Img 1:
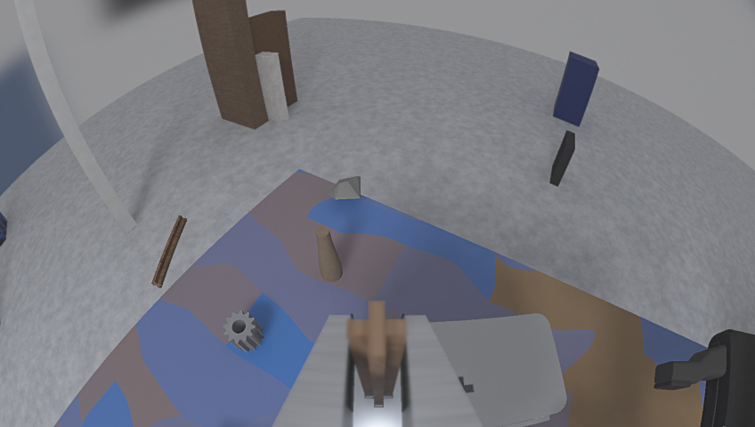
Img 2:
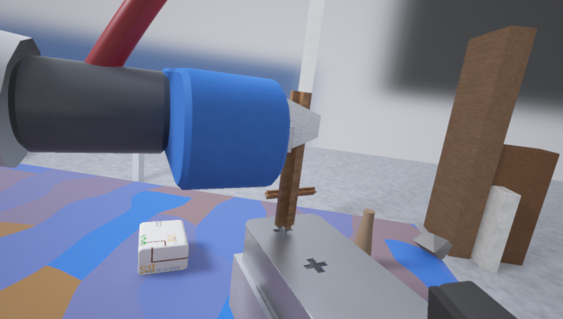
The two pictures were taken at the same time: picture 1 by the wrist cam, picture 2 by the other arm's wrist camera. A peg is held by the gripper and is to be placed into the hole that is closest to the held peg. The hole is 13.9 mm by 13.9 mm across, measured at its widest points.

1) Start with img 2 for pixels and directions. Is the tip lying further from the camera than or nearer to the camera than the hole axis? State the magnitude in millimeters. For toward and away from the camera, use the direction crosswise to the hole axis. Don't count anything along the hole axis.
0.0 mm
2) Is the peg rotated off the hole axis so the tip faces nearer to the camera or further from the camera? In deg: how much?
0°
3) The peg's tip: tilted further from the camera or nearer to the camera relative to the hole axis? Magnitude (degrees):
0°
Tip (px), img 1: (378, 392)
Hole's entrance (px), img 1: (378, 393)
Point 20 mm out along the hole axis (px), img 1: (378, 387)
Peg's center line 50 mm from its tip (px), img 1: (378, 370)
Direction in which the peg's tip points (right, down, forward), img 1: [0.01, 0.69, 0.73]
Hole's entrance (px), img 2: (283, 230)
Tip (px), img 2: (284, 224)
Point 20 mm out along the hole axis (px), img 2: (287, 203)
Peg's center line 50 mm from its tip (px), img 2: (293, 156)
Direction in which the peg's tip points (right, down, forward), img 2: [-0.12, 0.97, 0.22]
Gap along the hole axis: 4.2 mm
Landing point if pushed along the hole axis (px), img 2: (283, 230)
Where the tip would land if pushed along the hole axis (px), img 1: (378, 393)
